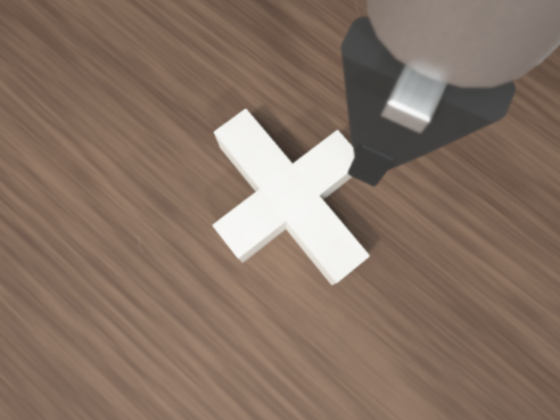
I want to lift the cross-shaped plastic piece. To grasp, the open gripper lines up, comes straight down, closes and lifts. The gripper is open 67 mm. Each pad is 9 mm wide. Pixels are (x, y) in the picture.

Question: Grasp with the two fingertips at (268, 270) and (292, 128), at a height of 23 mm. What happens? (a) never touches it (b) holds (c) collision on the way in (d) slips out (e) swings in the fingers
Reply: a
